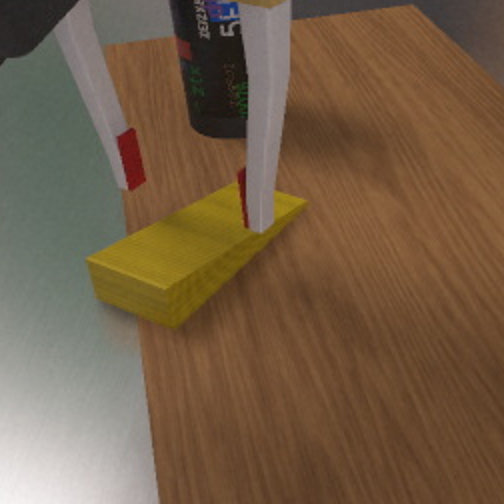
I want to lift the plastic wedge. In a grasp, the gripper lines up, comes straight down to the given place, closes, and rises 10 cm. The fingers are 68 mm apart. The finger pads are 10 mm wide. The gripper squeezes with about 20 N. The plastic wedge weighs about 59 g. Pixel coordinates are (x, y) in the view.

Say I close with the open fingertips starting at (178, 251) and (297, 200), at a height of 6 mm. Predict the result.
A finger hits the plastic wedge on the way in.
